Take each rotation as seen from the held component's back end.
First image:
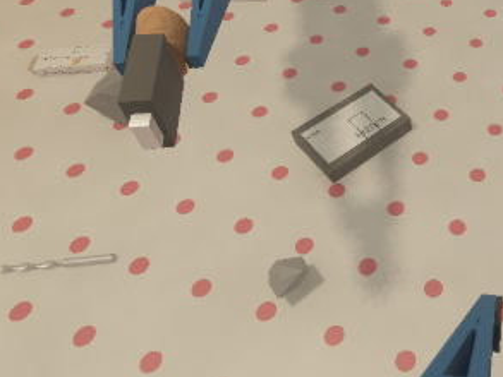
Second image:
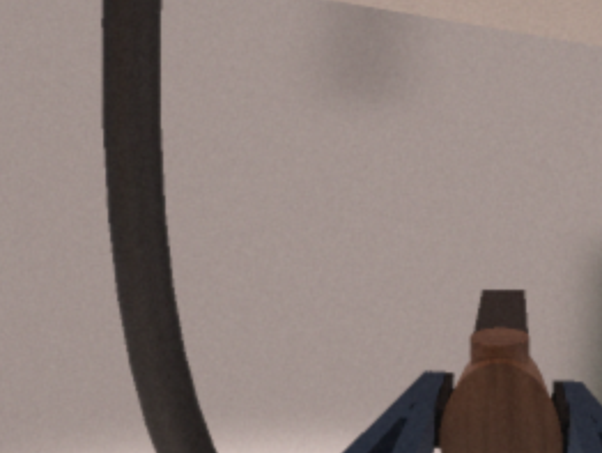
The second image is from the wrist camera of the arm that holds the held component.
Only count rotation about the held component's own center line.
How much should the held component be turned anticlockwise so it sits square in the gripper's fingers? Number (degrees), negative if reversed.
-4.1

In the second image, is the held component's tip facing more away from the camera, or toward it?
Away
